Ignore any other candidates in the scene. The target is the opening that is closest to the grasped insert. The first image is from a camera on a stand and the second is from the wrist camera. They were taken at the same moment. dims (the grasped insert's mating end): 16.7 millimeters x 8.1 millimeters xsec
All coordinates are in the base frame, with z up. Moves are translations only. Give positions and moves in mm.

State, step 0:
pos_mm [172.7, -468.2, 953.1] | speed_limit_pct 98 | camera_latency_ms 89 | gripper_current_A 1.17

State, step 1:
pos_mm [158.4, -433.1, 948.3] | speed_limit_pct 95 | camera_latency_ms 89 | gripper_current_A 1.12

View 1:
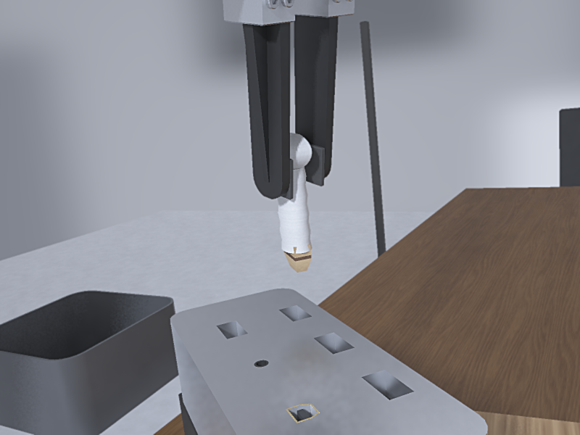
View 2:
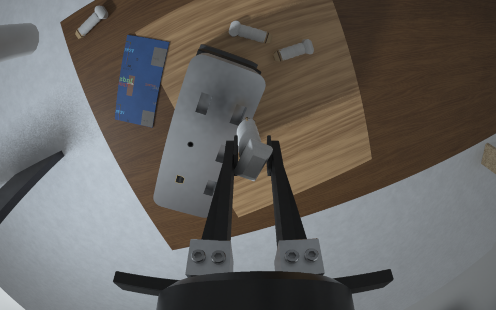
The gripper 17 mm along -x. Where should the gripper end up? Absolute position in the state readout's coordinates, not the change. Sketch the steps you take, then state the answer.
Now at [158.4, -433.1, 948.3]
Move by [-17.0, 0.0, 0.0]
x: 158.4 - 17.0 = 141.4
y: -433.1 + 0.0 = -433.1
z: 948.3 + 0.0 = 948.3
So: [141.4, -433.1, 948.3]
